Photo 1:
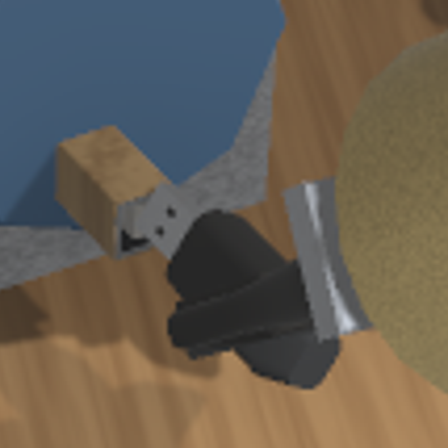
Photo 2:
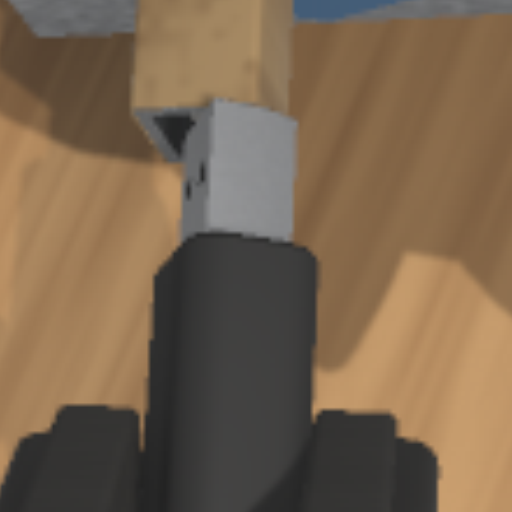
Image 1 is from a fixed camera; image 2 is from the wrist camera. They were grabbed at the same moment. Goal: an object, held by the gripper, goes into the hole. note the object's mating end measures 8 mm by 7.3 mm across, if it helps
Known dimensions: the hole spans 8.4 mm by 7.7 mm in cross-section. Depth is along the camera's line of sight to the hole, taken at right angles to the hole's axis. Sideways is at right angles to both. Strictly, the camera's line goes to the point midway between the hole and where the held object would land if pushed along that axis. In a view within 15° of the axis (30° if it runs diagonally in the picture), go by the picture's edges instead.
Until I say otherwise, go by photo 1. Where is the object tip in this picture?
(163, 206)
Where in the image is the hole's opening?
(143, 223)
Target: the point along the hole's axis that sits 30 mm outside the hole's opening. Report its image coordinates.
(246, 331)
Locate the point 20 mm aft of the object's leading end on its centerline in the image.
(231, 277)
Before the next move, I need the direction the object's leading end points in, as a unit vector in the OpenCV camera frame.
[-0.49, -0.60, 0.63]
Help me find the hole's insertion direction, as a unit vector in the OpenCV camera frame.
[-0.49, -0.60, 0.63]
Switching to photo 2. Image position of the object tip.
(243, 123)
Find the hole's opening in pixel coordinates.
(209, 134)
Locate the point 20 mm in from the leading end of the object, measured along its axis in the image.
(230, 360)
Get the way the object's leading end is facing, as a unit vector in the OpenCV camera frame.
[0.03, -0.97, 0.25]
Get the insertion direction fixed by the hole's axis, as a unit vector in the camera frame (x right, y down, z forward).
[0.03, -0.97, 0.25]
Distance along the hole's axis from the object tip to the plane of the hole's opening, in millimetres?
0.2 mm
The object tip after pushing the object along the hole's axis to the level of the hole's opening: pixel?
(243, 121)
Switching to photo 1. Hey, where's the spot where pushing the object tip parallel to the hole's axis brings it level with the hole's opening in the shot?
(162, 206)
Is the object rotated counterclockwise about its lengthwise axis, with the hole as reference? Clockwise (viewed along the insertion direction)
No
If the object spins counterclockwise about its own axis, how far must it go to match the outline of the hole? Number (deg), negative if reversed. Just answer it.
32
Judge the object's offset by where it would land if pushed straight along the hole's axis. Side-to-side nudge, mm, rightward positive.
-4.0 mm
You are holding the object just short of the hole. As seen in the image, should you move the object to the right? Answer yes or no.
No
